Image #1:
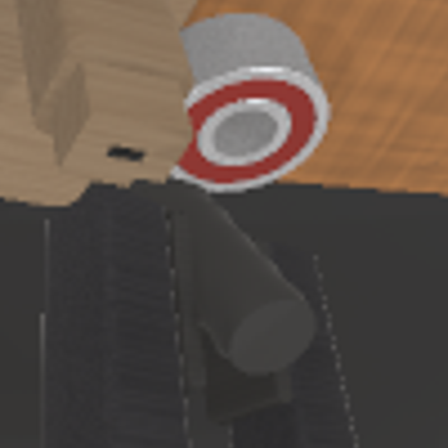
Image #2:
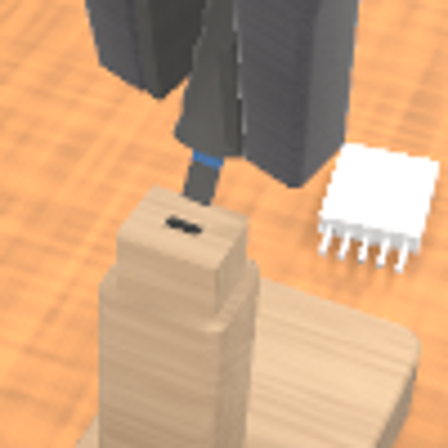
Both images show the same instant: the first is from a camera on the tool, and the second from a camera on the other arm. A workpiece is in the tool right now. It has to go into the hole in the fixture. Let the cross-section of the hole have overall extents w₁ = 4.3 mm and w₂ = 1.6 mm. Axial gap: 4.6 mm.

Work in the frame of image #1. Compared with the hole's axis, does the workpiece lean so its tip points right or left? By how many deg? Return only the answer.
left, 14°

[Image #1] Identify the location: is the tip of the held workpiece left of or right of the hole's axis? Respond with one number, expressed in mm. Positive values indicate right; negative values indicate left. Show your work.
Tip at (145, 183), hole at (126, 153)
Gap along the axis ≈ 4.6 mm
Pushed straight in, it lands at (137, 155)
Its miss has a component of 10.6 px right
Scale that way ≈ 8.51 px/mm
Offset = 10.6 / 8.51 = 1.2 mm
So: 1.2

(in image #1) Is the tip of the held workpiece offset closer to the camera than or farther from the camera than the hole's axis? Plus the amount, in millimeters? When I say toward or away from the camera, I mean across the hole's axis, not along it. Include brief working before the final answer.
Image #1: tip at (145, 183), hole at (126, 153)
Image #2: tip at (196, 200), hole at (183, 226)
Let g be the gap along the axis, d the offset away from image #1's camera, and s the offset to the right in image #1
s ≈ 1.2 mm
In image #1 it looks 3.9 mm out along the axis: 0.74 g + 0.67 d = 3.9
In image #2 it looks 3.1 mm out along the axis: 0.74 g - 0.66 d + 0.12 s = 3.1
Solving: g = 4.6 mm, d = 0.7 mm
So: farther, 0.7 mm

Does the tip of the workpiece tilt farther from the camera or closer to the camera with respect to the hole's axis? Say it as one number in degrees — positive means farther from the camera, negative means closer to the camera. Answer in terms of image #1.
16
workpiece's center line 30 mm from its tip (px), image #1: (266, 329)
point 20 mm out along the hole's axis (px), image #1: (160, 288)
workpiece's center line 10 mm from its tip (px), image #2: (216, 125)
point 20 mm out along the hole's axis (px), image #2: (190, 96)
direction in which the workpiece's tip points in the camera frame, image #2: [-0.28, 0.90, 0.35]
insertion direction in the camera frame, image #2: [-0.11, 0.76, 0.64]
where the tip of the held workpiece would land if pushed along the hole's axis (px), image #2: (194, 229)

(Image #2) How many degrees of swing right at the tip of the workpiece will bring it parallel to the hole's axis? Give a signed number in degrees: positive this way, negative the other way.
11
